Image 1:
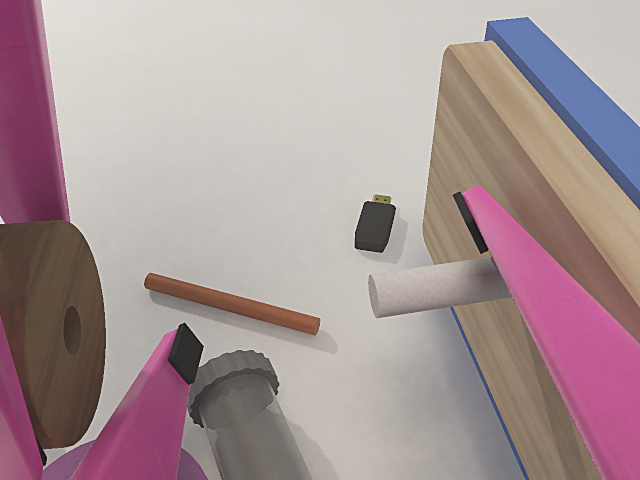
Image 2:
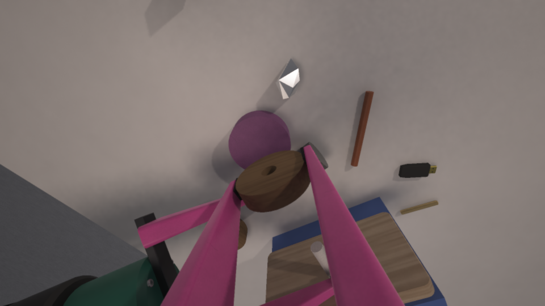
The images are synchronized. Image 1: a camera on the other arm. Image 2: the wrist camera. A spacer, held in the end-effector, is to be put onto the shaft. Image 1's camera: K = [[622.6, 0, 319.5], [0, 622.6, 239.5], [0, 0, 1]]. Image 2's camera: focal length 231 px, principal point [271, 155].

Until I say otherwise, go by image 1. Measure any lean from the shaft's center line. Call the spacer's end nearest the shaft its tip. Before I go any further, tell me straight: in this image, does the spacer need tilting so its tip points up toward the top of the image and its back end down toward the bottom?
Yes
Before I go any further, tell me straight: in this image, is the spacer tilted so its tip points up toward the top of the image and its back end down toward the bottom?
No
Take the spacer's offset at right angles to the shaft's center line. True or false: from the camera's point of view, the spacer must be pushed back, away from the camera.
True
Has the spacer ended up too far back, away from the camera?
No
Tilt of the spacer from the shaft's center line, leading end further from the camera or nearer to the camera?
Nearer
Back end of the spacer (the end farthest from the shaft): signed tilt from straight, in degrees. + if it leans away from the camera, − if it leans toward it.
3°
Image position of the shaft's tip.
[373, 296]
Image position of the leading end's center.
[72, 330]
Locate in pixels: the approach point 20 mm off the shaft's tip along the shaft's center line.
[281, 310]
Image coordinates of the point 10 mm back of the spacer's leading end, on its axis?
[22, 334]
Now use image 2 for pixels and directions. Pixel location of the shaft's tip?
[316, 246]
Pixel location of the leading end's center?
[276, 186]
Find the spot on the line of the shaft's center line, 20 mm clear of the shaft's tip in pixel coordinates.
[304, 228]
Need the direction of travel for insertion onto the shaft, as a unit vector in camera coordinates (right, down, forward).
[0.48, 0.79, 0.38]
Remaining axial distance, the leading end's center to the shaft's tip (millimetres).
62 mm
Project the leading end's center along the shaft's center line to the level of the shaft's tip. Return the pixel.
[317, 250]
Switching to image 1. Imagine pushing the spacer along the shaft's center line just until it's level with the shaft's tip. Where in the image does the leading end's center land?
[373, 285]
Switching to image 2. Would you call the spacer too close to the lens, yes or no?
Yes
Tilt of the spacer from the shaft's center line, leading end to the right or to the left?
Left
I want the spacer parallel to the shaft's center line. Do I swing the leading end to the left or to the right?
Right
